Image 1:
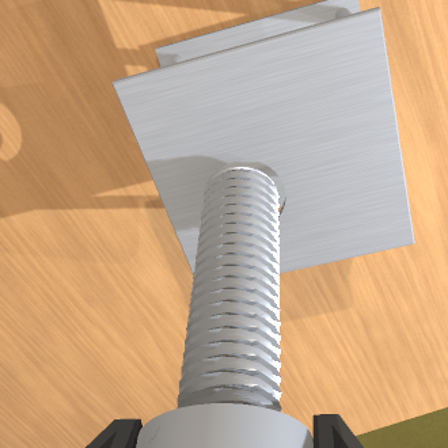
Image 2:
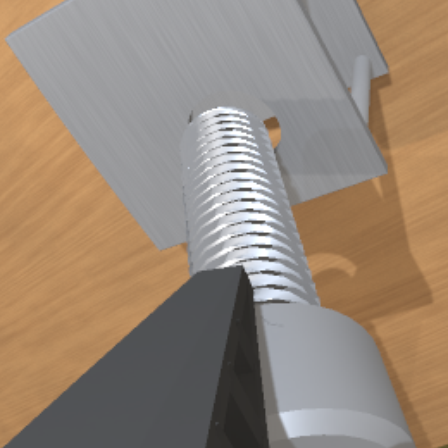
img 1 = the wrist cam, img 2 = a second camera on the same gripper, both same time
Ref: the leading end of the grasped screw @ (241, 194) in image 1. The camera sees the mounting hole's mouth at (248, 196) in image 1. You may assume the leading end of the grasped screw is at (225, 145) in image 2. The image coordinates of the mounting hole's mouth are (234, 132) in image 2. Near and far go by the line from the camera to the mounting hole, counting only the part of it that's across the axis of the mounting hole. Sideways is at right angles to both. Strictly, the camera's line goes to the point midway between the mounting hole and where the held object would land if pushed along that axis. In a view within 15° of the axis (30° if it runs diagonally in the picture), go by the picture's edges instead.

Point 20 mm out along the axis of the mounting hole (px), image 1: (242, 230)
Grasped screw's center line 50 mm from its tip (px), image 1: (232, 354)
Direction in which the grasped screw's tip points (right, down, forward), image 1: [-0.03, -0.76, 0.65]
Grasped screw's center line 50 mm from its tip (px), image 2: (253, 297)
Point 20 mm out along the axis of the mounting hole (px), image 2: (215, 187)
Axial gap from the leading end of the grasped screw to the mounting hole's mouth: 2.8 mm
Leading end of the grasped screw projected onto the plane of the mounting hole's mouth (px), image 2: (227, 138)
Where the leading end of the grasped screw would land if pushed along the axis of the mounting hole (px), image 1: (242, 190)
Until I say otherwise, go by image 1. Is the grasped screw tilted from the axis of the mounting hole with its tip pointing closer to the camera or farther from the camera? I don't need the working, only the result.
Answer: Closer
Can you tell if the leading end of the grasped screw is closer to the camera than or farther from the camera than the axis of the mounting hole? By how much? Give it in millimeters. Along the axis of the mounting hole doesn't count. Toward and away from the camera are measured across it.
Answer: Closer, 1.6 mm
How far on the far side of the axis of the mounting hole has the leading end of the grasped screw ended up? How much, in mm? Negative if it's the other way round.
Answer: -1.6
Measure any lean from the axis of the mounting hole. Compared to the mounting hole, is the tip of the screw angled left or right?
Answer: Left.
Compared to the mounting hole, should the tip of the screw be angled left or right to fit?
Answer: Right.
